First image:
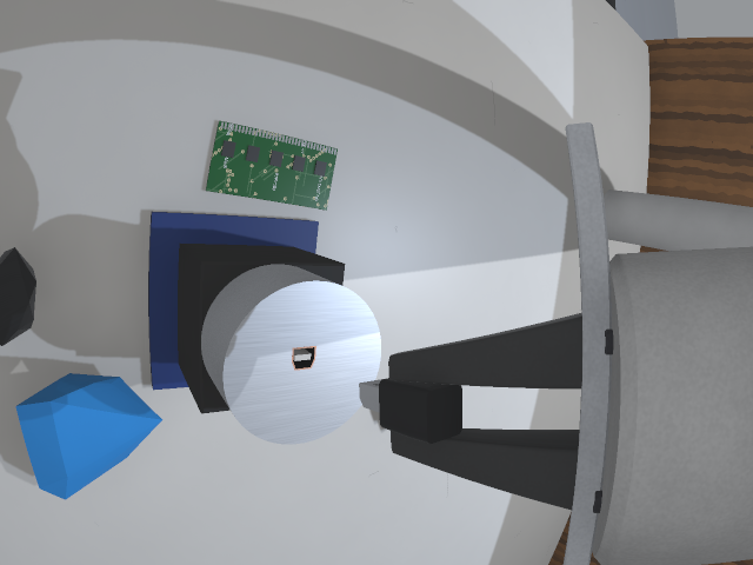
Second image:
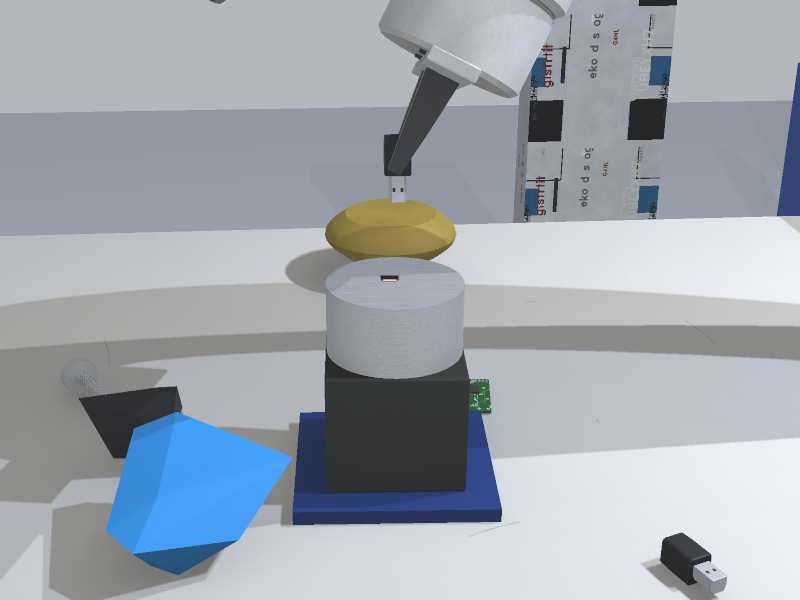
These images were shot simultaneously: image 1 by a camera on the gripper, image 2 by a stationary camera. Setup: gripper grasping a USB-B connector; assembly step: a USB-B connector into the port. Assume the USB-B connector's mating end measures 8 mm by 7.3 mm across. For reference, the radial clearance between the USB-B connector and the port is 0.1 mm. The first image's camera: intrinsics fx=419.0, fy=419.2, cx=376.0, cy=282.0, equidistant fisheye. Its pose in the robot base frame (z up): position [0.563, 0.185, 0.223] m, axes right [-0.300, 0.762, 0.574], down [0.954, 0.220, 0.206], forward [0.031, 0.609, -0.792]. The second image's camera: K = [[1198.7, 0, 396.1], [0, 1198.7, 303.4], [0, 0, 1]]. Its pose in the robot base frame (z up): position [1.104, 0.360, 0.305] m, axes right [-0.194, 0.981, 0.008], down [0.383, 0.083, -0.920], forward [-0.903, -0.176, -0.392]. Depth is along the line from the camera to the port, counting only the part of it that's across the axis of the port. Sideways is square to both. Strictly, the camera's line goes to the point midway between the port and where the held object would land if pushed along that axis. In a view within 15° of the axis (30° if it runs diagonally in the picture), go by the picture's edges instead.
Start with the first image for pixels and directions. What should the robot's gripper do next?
Tilt the USB-B connector's rear end 11 degrees down in the image and 10 degrees away from the camera, pivoting on its tip. Shift the USB-B connector 4.1 mm down in the image and 1.3 mm toward the camera. Then push it straight in.
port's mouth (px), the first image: [303, 358]
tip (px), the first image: [370, 393]
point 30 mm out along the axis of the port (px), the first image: [348, 393]
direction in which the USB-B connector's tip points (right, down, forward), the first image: [-0.58, 0.05, 0.81]
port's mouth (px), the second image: [389, 278]
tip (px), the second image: [397, 202]
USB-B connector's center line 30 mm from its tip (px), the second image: [397, 135]
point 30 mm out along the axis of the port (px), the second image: [390, 216]
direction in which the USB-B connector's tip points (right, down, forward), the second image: [0.01, 0.99, 0.14]
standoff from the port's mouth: 36.1 mm
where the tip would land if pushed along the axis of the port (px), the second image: [397, 276]
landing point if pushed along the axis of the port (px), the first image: [313, 351]
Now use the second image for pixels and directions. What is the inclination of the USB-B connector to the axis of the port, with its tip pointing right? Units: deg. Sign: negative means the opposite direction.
1
